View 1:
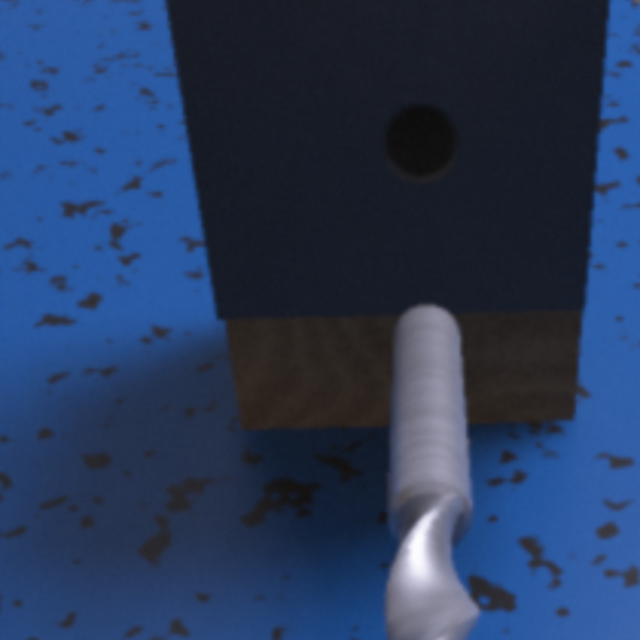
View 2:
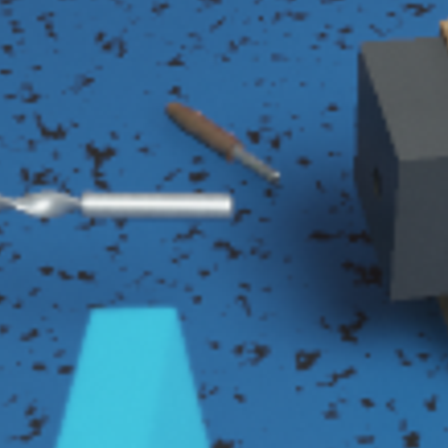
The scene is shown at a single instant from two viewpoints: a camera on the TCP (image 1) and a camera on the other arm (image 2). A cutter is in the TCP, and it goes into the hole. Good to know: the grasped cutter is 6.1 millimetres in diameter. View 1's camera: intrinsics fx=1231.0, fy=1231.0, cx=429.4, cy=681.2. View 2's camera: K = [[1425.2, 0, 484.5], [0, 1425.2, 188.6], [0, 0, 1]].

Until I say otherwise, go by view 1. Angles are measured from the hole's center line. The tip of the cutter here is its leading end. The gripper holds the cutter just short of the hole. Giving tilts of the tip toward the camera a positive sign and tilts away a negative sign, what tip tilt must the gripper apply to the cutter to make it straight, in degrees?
+9°

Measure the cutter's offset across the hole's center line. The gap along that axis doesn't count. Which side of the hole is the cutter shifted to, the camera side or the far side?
The far side, 3 mm.

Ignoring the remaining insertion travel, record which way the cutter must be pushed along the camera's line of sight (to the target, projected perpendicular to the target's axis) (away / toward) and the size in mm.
Toward, 3 mm
